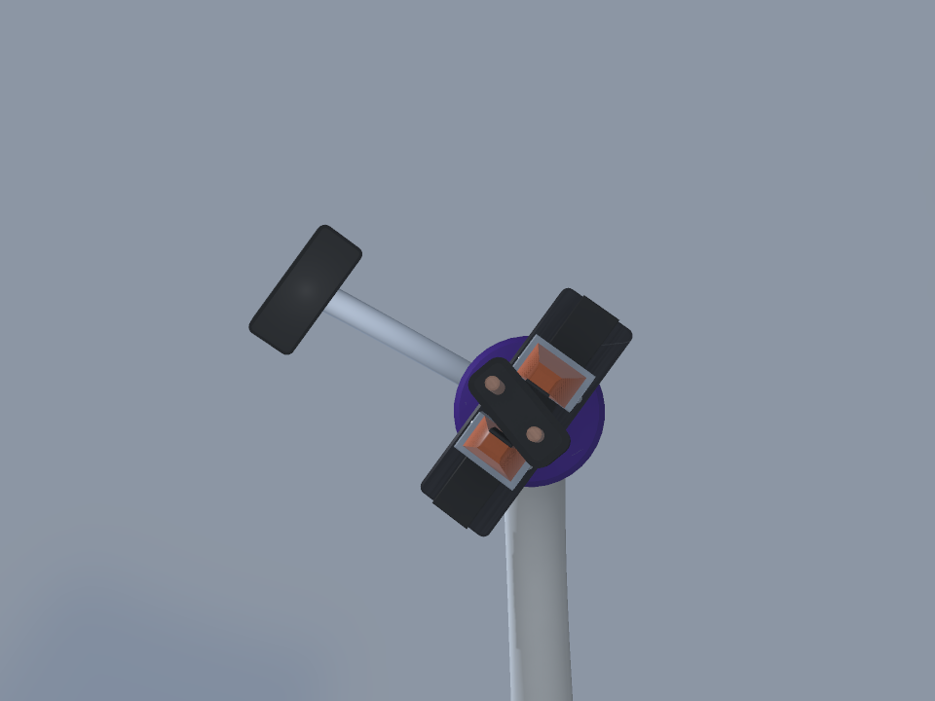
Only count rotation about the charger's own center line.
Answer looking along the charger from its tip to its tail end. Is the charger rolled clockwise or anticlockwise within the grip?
Clockwise
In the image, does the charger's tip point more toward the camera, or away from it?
Toward
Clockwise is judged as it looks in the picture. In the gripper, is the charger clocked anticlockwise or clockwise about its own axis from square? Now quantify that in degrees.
14 deg clockwise
